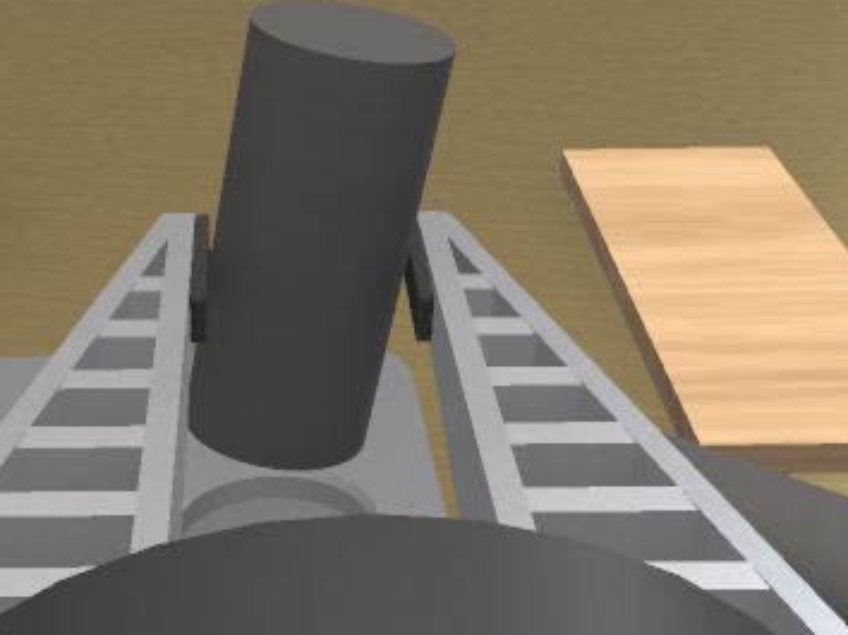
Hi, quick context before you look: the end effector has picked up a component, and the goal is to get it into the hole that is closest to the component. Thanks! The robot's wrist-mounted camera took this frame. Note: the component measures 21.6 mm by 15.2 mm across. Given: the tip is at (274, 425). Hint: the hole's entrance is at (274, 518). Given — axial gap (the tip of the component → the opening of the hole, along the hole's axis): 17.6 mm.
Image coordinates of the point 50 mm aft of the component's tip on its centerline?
(351, 40)

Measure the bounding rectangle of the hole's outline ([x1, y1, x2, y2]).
[178, 470, 370, 572]

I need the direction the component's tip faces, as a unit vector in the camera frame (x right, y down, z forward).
[-0.16, 0.90, 0.40]

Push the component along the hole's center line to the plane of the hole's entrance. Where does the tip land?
(274, 540)

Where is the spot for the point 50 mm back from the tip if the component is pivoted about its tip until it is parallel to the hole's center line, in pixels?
(275, 37)

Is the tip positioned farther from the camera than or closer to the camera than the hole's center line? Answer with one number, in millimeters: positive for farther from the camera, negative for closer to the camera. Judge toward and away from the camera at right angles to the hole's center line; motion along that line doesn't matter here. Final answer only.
-4

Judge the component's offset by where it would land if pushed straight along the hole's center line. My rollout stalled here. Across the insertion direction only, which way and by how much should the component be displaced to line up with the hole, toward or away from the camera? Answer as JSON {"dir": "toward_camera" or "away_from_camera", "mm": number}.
{"dir": "away_from_camera", "mm": 4}

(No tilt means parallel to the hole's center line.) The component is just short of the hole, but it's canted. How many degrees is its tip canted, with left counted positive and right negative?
+9°

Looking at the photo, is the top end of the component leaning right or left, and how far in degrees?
Right, 9°

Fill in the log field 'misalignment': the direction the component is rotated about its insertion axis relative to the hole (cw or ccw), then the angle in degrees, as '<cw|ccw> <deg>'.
cw 2

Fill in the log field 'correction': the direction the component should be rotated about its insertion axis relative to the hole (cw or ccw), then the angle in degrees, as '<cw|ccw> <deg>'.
ccw 2

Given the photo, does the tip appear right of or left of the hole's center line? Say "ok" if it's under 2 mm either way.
ok

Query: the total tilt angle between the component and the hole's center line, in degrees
9 deg
